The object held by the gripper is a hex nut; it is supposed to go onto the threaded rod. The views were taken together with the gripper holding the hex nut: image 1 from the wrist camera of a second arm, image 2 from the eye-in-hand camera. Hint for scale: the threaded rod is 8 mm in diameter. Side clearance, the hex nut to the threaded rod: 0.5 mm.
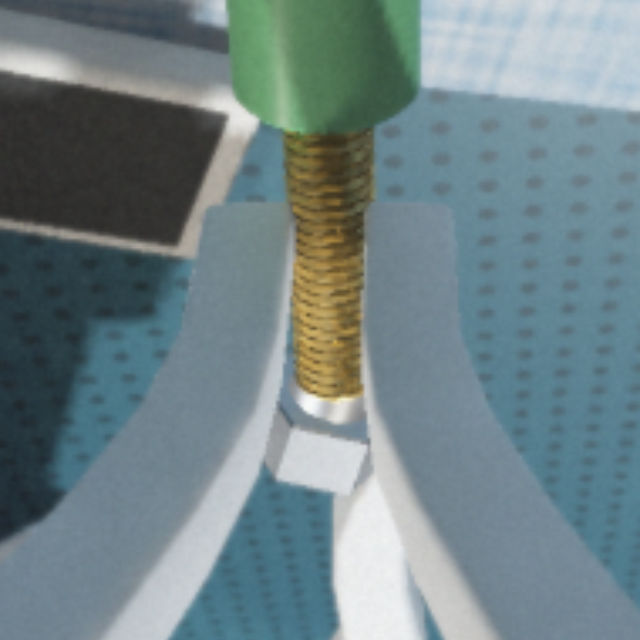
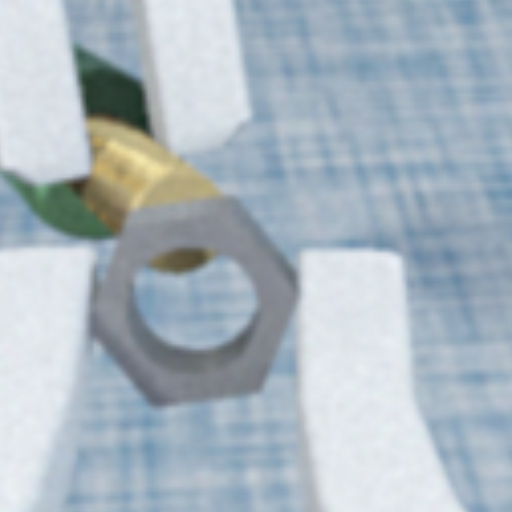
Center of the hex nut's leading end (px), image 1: [332, 393]
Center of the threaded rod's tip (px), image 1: [336, 376]
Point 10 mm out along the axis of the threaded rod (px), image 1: [339, 455]
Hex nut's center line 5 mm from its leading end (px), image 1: [319, 431]
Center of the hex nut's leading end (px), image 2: [197, 288]
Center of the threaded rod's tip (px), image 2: [180, 224]
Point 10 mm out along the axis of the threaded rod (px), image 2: [214, 252]
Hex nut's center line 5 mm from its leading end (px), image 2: [193, 305]
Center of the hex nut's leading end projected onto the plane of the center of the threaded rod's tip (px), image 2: [180, 272]
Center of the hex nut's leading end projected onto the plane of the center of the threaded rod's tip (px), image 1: [331, 352]
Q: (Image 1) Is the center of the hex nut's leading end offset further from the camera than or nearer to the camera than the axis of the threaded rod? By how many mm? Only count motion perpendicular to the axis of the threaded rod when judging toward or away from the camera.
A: 3.6 mm further
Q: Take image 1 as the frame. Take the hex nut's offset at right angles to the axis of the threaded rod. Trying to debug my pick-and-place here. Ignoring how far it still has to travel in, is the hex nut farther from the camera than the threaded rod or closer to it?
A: Farther
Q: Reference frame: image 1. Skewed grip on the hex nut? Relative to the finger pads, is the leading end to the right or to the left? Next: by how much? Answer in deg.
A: 0 deg
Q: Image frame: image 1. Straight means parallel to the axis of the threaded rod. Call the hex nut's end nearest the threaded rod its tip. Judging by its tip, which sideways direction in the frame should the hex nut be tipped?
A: Left
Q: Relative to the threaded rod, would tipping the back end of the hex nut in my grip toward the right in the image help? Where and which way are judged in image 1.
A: Yes
